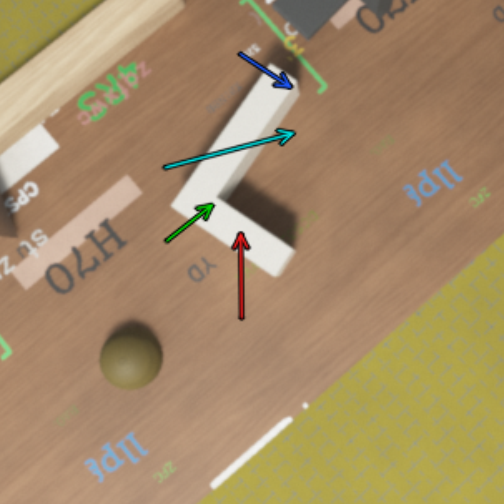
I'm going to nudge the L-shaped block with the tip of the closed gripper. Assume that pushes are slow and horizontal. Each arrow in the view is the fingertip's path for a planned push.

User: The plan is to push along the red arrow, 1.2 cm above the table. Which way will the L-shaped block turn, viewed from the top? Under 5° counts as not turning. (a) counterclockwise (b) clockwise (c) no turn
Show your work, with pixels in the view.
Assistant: The push goes from (241, 317) to (240, 234).
In the view, it goes mostly up.
The center of mass is at (241, 178).
The push's line passes through the center of mass.
Pushing up, through the center of mass, slides it with almost no turn.
Answer: c
